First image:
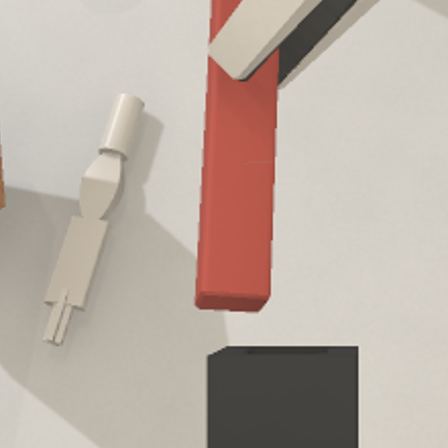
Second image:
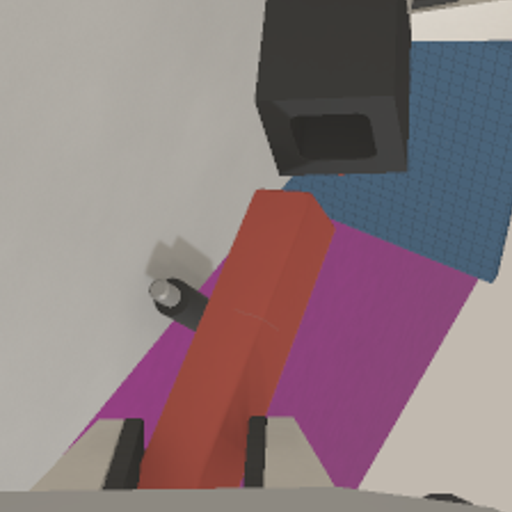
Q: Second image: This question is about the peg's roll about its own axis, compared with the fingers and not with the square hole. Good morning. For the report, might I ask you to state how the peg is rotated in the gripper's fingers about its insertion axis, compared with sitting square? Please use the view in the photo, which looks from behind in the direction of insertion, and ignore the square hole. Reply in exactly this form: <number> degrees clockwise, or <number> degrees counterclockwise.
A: 25 degrees counterclockwise
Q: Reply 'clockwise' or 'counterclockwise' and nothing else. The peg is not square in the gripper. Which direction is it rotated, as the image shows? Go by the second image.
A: counterclockwise
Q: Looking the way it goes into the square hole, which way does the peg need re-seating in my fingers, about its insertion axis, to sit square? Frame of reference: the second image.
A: Clockwise
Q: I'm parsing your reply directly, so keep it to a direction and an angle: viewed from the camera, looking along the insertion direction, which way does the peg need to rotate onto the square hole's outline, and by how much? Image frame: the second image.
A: clockwise 15°
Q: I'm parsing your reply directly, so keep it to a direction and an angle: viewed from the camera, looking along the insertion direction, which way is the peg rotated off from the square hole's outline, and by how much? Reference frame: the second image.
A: counterclockwise 15°
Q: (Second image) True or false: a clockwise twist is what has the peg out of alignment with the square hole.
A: False
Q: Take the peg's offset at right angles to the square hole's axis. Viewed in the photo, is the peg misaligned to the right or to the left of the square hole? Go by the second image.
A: Left
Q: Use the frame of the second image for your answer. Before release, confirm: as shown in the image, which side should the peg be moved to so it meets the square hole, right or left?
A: Right
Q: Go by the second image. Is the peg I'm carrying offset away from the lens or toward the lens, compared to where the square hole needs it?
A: It's offset away from the lens.
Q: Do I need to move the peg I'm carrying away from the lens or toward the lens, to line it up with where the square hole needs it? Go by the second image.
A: I need to move it toward the lens.
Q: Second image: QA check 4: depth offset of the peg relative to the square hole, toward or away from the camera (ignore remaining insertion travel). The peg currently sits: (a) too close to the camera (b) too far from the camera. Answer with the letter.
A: b
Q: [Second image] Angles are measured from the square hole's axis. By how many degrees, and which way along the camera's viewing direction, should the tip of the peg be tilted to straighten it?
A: 3° away from the camera
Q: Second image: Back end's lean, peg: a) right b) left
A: b
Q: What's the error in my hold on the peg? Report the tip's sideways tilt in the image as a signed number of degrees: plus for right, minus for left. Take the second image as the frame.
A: 15°
